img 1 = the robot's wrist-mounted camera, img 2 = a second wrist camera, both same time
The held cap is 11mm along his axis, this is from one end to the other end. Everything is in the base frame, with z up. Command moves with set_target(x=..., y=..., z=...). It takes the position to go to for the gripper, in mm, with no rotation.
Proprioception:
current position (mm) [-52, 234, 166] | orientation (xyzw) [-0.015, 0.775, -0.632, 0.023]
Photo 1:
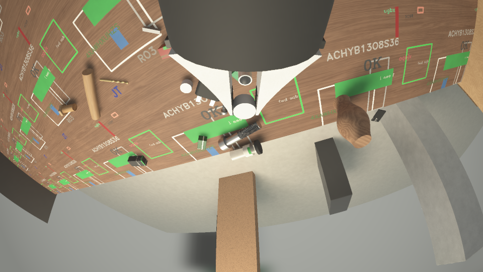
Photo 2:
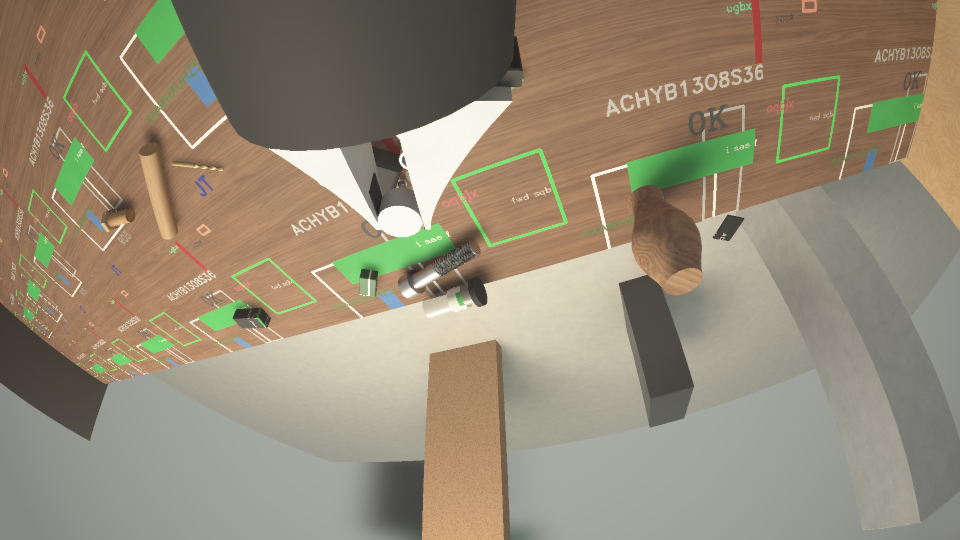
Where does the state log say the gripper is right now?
[-52, 234, 166]
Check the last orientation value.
[-0.015, 0.775, -0.632, 0.023]
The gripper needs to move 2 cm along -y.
set_target(x=-52, y=214, z=166)
